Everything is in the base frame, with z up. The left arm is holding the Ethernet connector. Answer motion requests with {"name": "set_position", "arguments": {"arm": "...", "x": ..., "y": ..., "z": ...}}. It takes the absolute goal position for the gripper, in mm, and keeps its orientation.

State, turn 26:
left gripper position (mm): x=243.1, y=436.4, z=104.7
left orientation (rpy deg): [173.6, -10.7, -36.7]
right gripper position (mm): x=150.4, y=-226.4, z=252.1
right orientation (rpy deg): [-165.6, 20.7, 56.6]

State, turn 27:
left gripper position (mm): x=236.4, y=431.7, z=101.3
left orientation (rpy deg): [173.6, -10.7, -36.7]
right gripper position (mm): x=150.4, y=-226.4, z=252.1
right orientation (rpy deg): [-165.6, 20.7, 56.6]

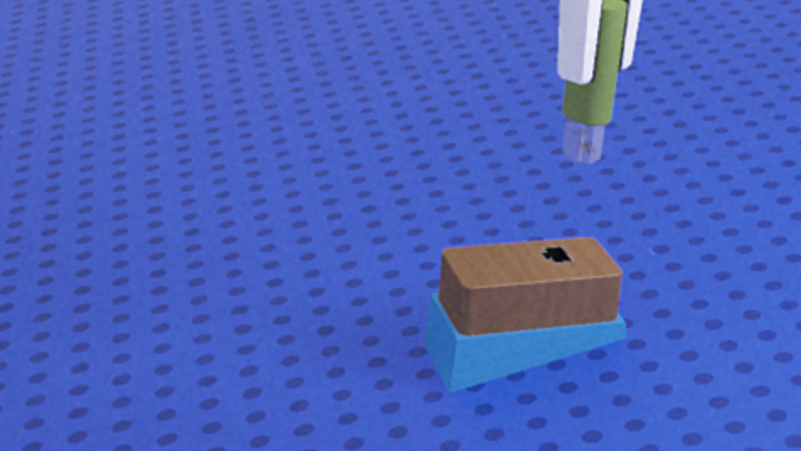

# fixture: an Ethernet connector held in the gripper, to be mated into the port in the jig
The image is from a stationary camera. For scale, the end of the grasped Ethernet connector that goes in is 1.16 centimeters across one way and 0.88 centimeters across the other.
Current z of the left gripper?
101.3 mm
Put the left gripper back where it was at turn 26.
{"name": "set_position", "arguments": {"arm": "left", "x": 243.1, "y": 436.4, "z": 104.7}}
